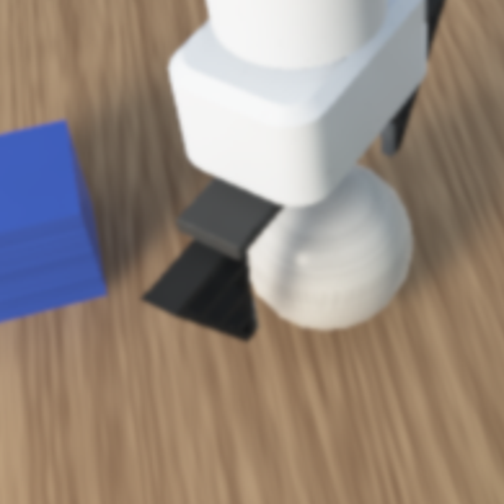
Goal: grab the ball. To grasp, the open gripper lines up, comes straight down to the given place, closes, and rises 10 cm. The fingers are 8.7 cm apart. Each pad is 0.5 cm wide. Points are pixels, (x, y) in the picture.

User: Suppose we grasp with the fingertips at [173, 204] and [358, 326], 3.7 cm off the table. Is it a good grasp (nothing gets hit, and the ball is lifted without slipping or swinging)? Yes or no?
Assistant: No
